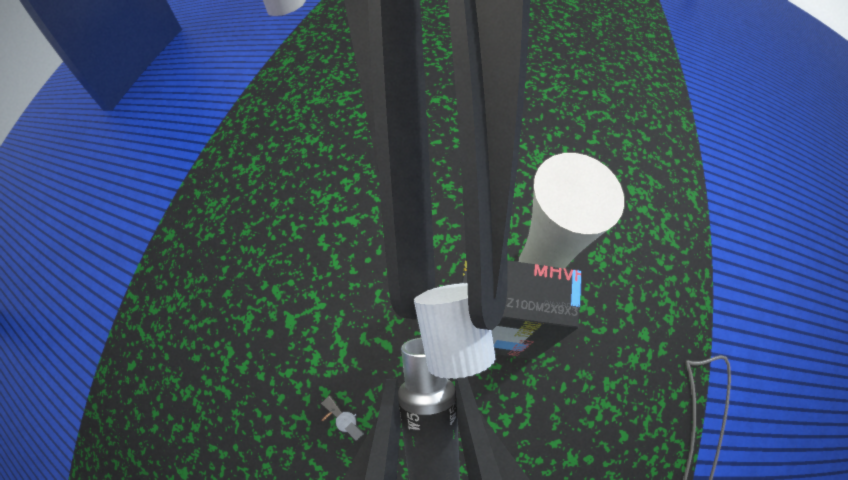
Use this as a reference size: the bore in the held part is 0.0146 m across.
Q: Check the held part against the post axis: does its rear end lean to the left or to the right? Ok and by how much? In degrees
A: 6.5 degrees left
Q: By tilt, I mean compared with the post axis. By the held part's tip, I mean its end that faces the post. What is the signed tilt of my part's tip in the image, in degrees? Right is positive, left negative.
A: 6.5°
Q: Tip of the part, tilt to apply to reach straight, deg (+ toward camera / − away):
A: -3.7°
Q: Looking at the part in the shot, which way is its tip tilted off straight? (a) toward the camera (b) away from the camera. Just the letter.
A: a
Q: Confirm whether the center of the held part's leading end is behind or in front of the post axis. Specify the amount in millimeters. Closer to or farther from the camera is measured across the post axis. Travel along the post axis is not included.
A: 17.2 mm in front
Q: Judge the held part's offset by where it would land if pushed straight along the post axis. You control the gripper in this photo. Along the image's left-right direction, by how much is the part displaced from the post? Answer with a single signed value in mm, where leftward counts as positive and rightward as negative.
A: -11.3 mm
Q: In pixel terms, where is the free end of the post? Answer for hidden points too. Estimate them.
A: (422,345)
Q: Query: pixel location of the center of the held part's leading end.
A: (461,362)
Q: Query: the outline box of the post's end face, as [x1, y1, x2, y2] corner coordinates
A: [401, 337, 444, 355]
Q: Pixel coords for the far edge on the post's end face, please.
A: (423,337)
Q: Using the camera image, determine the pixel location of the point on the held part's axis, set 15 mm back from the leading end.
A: (452,313)
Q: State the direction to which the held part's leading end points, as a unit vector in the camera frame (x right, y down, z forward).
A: [0.19, 0.98, 0.10]
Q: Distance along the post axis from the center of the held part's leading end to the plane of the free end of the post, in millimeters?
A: 2.1 mm
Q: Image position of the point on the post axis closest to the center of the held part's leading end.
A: (422,340)
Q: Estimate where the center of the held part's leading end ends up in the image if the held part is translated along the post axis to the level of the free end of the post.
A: (461,368)
